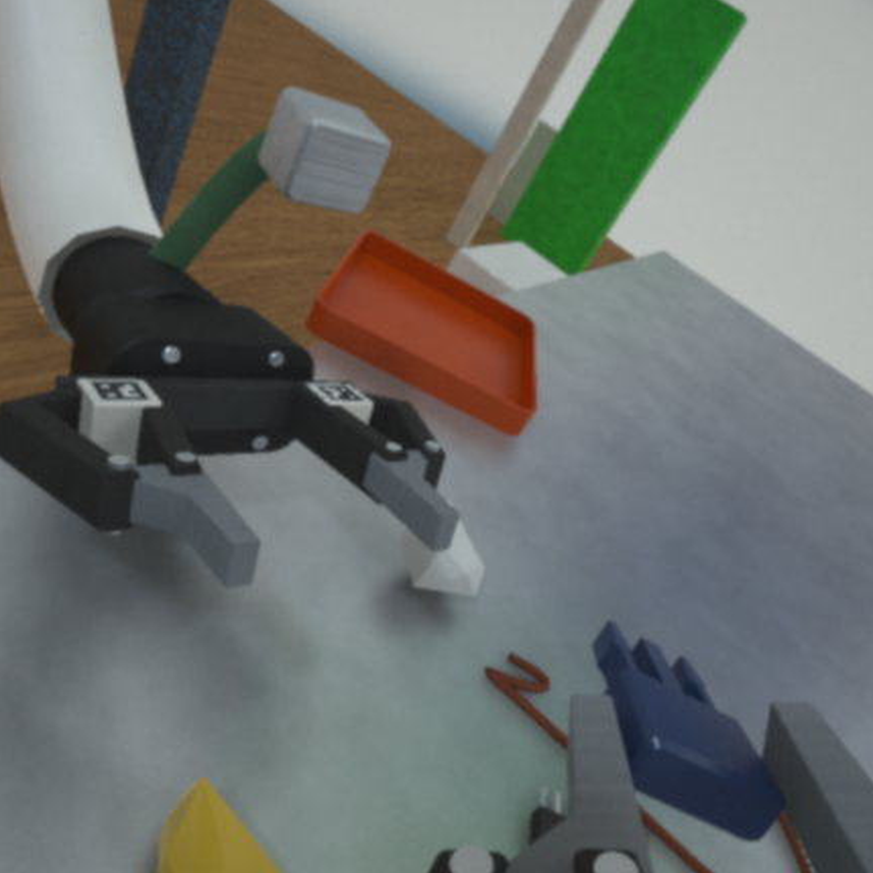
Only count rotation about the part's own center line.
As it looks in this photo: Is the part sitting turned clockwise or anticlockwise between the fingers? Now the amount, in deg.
28° clockwise
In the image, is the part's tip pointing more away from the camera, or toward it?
Away
